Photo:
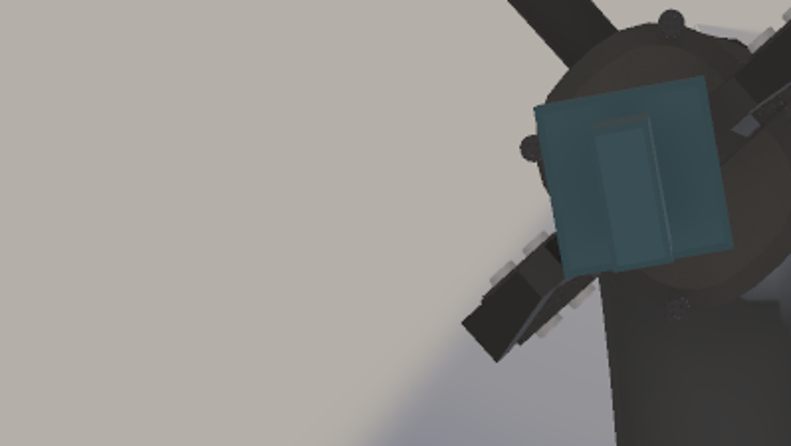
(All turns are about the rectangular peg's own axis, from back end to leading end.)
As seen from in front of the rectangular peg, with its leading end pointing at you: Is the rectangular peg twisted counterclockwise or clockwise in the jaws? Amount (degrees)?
Clockwise, 31.7°
